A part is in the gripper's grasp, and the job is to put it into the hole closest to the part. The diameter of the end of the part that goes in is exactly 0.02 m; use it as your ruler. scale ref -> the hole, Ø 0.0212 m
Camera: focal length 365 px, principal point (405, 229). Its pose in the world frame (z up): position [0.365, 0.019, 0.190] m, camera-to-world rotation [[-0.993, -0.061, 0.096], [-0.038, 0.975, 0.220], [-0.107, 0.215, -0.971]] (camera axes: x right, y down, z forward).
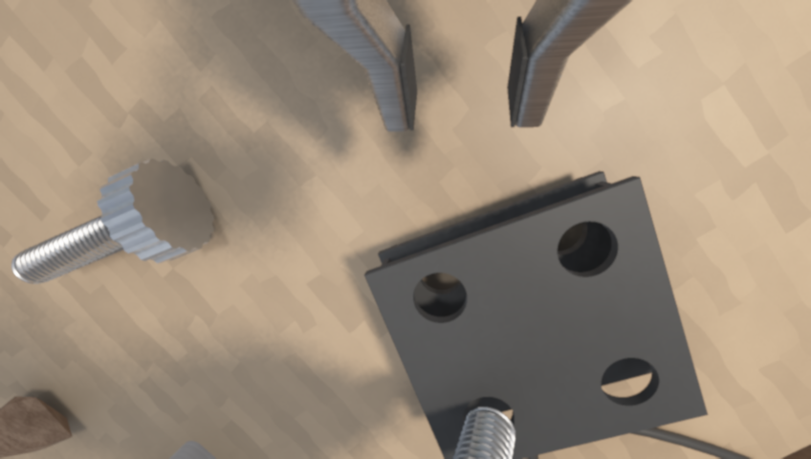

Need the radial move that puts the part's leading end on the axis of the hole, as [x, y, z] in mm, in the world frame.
[0.0, 1.0, 0.0]
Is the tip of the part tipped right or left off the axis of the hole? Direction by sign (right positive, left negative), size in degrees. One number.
16
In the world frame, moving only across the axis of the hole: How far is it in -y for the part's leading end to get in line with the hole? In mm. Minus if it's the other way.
-1.0
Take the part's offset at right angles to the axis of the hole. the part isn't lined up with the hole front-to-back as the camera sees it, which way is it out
forward, toward the camera
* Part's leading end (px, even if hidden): (490, 427)
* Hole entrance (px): (488, 418)
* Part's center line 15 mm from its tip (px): (483, 456)
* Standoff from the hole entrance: 6.2 mm
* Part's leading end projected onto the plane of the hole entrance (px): (488, 416)
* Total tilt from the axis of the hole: 17°
